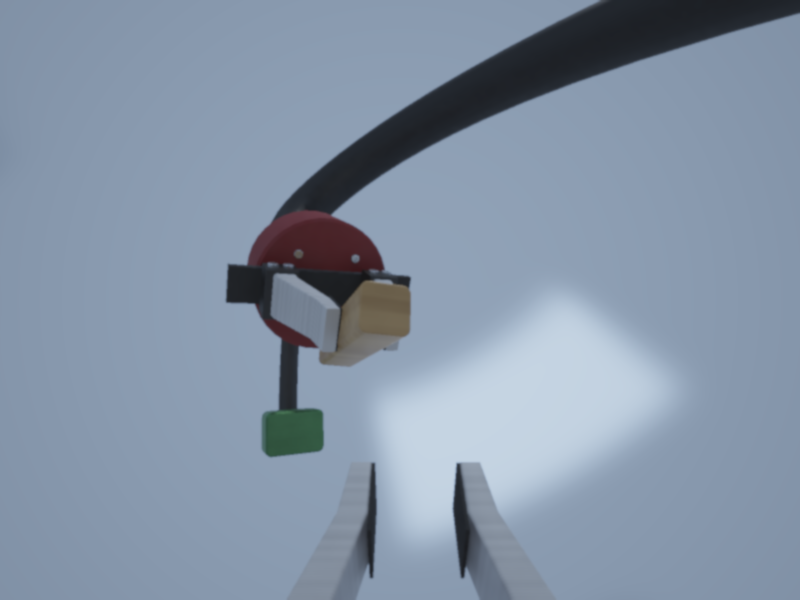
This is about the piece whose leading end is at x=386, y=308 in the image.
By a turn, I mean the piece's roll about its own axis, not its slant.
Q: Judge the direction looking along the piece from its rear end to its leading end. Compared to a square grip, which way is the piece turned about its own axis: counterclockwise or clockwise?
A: Counterclockwise
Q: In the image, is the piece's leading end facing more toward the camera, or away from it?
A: Toward
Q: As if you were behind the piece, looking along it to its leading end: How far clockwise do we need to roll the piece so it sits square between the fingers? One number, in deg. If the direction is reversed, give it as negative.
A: +6.9
